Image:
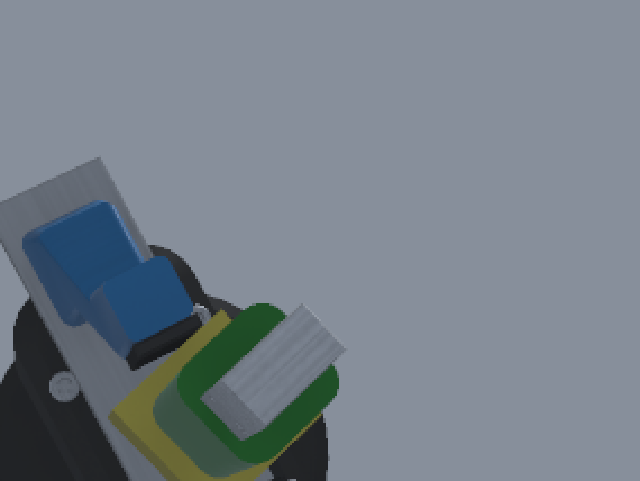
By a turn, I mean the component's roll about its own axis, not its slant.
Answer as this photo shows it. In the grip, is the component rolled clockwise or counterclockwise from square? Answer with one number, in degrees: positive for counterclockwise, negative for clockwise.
15

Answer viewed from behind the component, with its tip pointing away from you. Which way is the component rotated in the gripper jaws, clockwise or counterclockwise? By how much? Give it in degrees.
clockwise, 15°

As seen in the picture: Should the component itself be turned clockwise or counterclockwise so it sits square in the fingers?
clockwise
